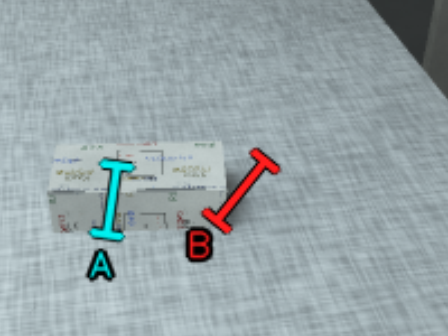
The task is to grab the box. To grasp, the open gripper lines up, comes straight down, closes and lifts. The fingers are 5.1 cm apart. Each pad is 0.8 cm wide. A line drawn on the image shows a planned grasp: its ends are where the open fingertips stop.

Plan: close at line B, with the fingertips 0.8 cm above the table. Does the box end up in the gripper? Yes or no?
No
